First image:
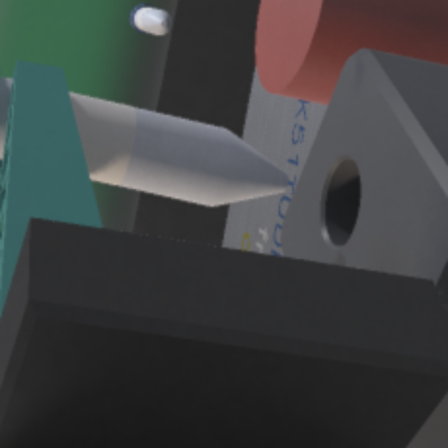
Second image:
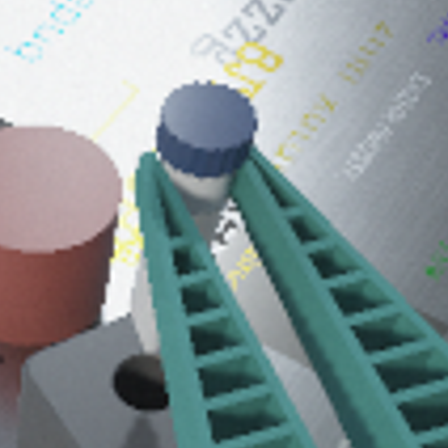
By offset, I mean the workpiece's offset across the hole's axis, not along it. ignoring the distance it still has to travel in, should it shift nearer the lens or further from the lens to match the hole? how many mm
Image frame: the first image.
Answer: nearer the lens, 1.3 mm
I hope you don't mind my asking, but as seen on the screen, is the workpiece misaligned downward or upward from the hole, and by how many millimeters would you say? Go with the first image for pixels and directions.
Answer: Upward, 1.2 mm
